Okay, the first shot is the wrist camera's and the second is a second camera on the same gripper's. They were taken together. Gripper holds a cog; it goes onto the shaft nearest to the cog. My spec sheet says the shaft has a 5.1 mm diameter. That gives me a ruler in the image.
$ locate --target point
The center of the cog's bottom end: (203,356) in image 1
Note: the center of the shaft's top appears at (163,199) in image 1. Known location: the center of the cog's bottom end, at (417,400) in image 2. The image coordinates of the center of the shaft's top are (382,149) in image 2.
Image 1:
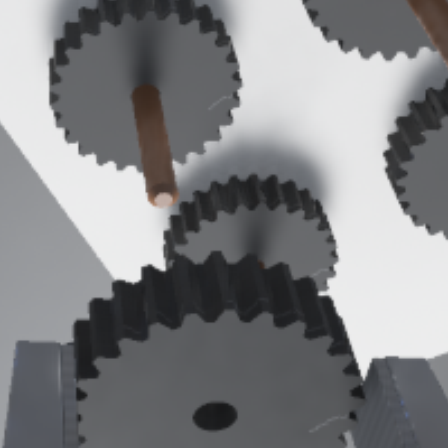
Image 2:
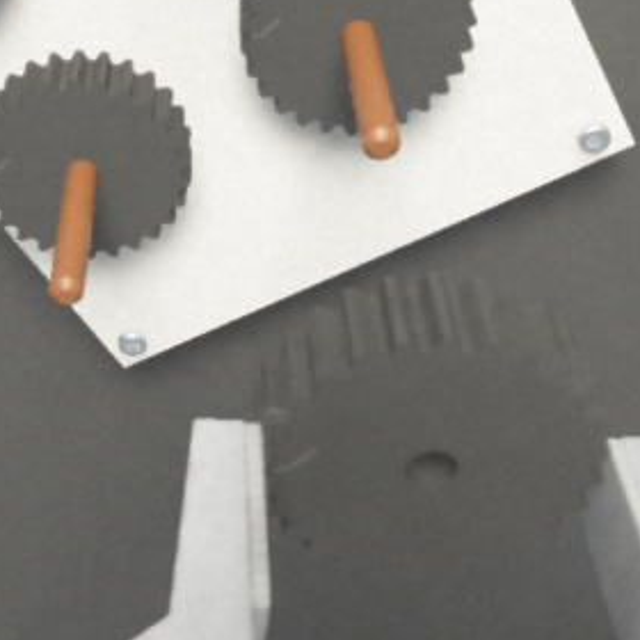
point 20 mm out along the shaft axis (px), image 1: (178,286)
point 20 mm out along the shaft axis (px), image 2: (403,245)
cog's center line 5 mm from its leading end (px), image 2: (424,435)
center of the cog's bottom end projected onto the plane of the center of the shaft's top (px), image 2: (375,186)
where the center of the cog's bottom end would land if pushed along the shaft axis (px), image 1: (169,170)
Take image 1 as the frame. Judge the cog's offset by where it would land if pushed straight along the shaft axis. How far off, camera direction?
6 mm too close to the camera.
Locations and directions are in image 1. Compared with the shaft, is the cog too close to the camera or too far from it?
Too close
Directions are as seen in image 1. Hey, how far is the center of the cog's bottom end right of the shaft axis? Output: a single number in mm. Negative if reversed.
2
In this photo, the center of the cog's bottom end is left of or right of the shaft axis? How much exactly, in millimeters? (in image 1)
right, 2 mm
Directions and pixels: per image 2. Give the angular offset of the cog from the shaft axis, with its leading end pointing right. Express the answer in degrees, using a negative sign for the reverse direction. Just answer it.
0
